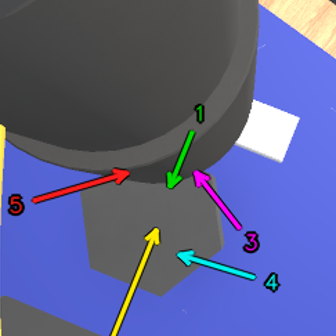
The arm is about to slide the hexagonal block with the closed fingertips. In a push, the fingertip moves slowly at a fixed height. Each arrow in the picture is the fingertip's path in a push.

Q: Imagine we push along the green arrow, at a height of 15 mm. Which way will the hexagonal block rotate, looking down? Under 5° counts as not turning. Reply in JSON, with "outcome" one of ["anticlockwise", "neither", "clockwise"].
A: {"outcome": "neither"}
